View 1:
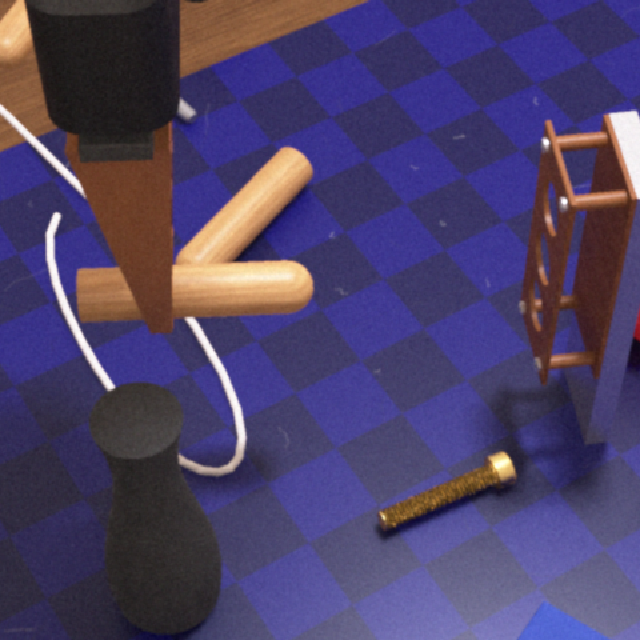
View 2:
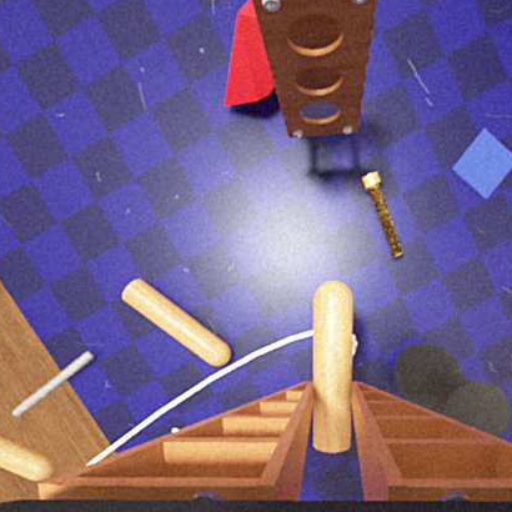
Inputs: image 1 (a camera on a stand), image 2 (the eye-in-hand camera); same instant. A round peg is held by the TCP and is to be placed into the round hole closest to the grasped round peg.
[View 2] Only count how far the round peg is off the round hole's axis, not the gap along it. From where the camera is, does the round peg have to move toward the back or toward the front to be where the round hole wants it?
front
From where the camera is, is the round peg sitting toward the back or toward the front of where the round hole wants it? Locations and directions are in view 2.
back
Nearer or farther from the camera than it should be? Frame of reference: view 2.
farther
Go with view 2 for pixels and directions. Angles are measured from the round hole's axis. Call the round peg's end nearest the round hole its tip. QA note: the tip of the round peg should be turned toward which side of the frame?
Left
